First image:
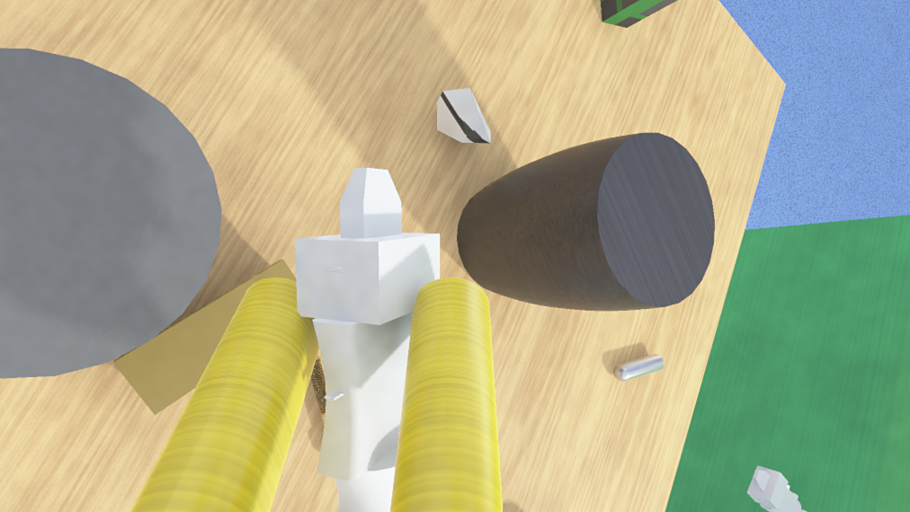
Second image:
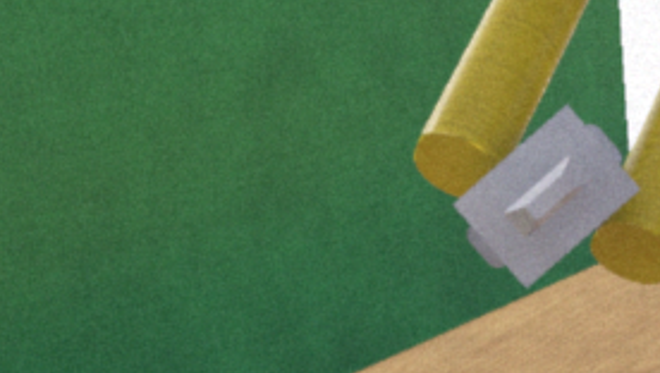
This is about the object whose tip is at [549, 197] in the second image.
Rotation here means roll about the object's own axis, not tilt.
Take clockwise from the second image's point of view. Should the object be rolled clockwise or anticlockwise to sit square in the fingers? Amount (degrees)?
23 degrees anticlockwise

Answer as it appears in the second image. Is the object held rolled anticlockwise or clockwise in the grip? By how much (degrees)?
23 degrees clockwise
